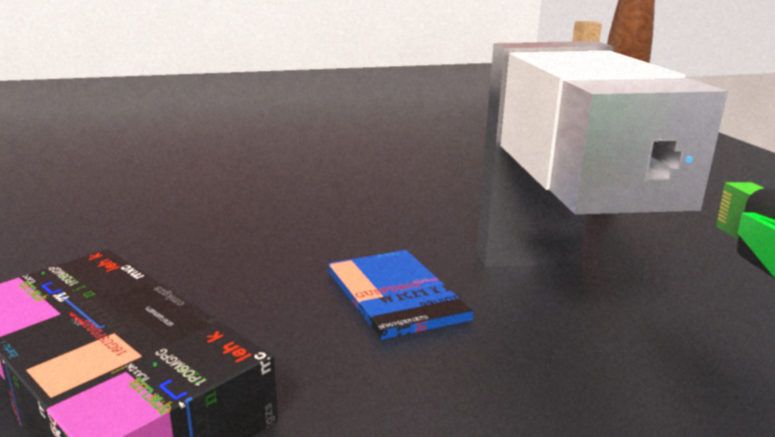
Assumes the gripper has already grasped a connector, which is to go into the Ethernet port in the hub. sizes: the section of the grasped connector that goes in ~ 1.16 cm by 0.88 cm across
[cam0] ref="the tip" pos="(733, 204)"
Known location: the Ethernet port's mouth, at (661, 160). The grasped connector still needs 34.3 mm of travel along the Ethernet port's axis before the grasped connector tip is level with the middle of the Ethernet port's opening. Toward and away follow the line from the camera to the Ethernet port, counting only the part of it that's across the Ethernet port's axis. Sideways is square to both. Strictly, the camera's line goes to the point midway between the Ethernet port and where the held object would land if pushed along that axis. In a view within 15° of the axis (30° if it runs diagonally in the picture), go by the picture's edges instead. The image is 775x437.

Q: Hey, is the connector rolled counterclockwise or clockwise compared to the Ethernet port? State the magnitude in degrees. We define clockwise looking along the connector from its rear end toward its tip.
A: clockwise, 1°
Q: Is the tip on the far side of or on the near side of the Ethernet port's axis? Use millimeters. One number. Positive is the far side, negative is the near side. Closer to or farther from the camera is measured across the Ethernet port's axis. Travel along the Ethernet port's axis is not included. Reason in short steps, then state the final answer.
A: Tip at (733, 204), Ethernet port at (661, 160)
Gap along the axis ≈ 34.3 mm
Pushed straight in, it lands at (663, 163)
Its miss has a component of 3.4 px to the far side
Scale that way ≈ 2.93 px/mm
Offset = 3.4 / 2.93 = 1.2 mm
Answer: 1.2
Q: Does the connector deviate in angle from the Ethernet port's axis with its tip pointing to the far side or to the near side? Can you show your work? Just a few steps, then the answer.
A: If it were straight, the connector would be seen about 40° from end-on
It's seen about 34° from end-on
Its rear end leans 40 - 34 = 6° to the near side, so its tip points to the far side
Answer: far side
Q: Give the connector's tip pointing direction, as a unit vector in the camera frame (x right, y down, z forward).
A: [0.04, -0.33, 0.94]
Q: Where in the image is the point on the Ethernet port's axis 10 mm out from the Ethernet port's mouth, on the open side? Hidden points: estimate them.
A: (679, 170)
